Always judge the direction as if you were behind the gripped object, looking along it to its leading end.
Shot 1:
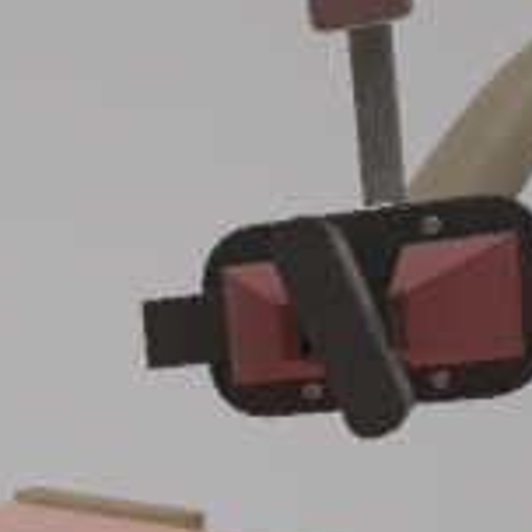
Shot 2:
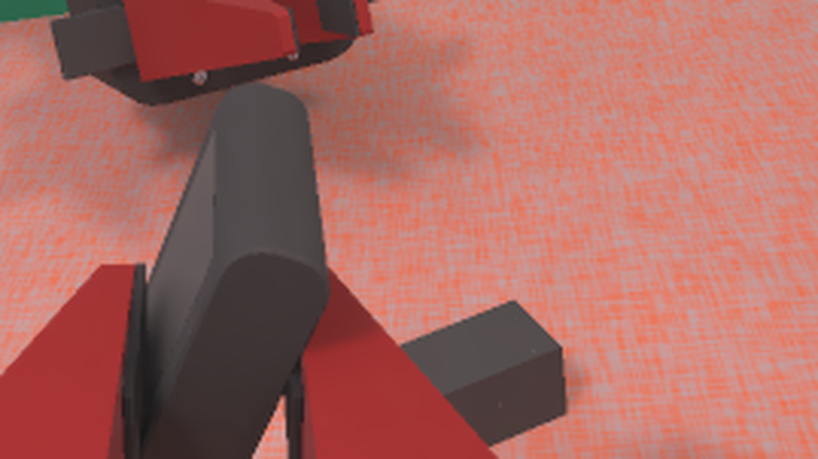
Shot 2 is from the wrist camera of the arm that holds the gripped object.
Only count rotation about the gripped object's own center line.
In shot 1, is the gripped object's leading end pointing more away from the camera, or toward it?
toward
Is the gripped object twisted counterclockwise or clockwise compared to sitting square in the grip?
clockwise
